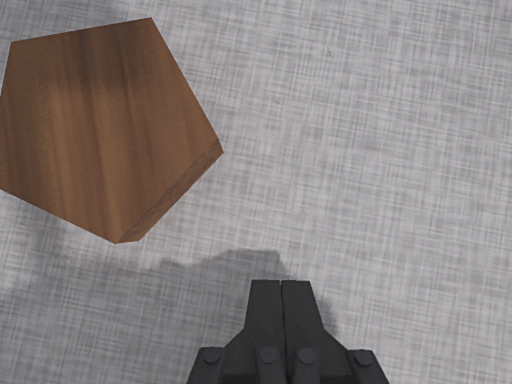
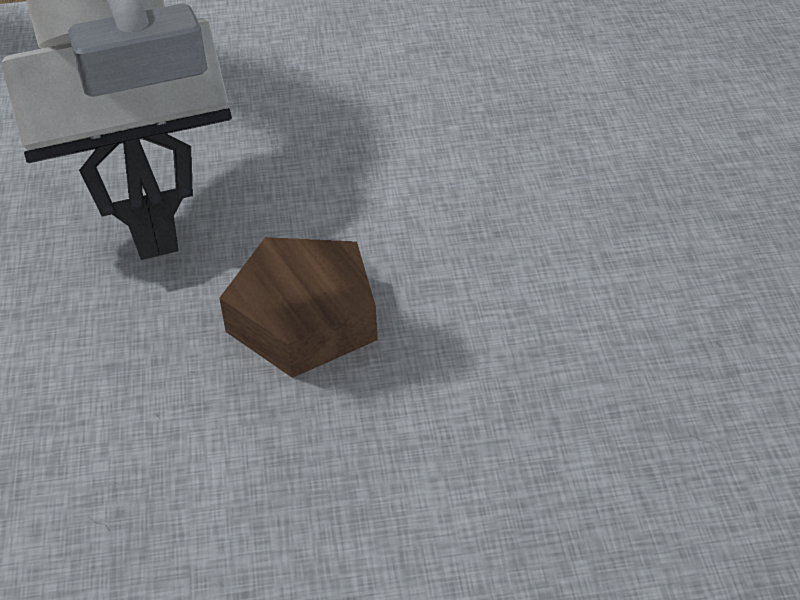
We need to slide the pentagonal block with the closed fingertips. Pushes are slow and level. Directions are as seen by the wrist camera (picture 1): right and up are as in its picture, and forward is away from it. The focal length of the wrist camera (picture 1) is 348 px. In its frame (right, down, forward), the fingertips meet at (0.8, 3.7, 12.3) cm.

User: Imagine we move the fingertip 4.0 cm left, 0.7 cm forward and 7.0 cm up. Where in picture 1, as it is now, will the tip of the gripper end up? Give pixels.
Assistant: (170, 101)

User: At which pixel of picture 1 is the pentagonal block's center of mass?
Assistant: (110, 132)

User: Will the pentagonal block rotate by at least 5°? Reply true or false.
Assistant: true
